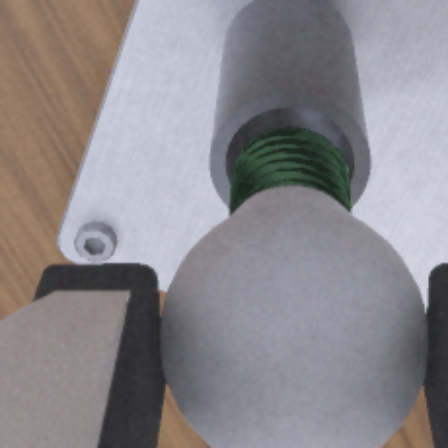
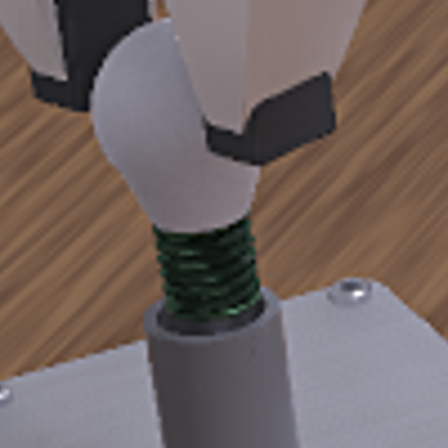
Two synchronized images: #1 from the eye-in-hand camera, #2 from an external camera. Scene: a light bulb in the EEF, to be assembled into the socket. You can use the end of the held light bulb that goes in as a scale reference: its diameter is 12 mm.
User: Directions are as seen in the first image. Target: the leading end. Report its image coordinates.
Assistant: (289, 175)

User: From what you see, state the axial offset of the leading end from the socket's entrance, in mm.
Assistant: 1.1

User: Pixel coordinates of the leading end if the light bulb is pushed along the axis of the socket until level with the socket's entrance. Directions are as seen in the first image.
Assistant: (289, 170)

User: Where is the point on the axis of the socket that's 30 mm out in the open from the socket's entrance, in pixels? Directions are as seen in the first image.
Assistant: (292, 357)

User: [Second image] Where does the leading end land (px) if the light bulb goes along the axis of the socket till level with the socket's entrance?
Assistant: (215, 310)

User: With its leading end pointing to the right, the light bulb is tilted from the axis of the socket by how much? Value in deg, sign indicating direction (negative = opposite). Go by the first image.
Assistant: -0.3

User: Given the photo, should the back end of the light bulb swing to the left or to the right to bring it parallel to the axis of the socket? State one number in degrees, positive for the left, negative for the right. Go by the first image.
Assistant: 0.3

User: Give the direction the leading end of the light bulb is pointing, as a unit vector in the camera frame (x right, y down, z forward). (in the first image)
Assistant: [0.05, -0.44, 0.90]

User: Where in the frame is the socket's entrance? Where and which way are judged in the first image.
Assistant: (289, 165)

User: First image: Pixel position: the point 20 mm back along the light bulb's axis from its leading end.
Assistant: (292, 294)

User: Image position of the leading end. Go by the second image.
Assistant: (213, 301)

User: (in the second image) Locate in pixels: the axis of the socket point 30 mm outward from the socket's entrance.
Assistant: (176, 83)

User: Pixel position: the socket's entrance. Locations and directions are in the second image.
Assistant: (211, 311)

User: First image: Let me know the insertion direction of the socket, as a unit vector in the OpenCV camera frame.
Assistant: [0.06, -0.44, 0.90]
